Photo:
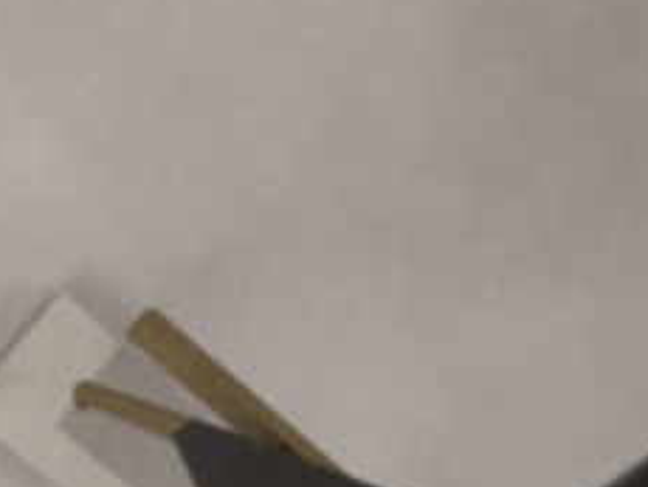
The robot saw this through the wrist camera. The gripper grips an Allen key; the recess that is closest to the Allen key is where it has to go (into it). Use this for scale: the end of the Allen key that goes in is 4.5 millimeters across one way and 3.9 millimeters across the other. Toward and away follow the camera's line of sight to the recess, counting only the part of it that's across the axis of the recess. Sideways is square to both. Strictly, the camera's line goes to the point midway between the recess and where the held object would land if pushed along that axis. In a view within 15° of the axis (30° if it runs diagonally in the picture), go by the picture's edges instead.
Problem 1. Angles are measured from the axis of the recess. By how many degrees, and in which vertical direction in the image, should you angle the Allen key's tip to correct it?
3° up
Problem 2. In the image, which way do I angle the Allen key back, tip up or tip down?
Tip up
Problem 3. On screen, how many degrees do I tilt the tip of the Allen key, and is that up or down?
3°, up
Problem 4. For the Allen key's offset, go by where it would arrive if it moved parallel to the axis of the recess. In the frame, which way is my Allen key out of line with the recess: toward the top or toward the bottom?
top
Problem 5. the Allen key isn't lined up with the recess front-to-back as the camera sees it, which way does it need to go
back, away from the camera
